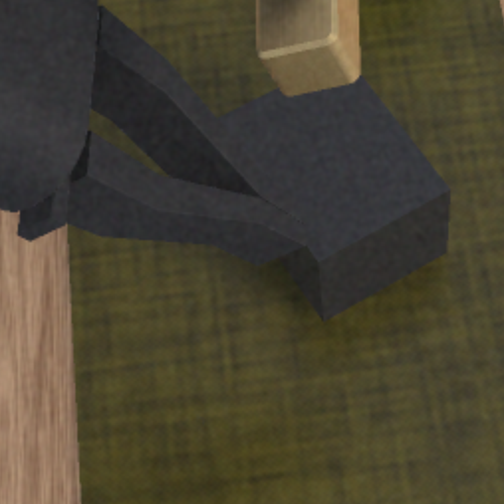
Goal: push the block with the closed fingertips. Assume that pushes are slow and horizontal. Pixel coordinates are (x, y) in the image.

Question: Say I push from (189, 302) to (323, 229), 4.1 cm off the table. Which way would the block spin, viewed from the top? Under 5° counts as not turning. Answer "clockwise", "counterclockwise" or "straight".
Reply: counterclockwise
